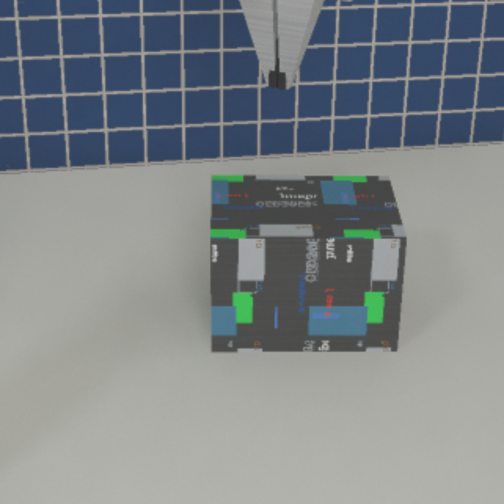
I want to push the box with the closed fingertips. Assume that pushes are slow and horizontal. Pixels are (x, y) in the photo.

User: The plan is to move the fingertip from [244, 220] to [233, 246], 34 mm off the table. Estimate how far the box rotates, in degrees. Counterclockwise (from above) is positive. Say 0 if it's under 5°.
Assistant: 23
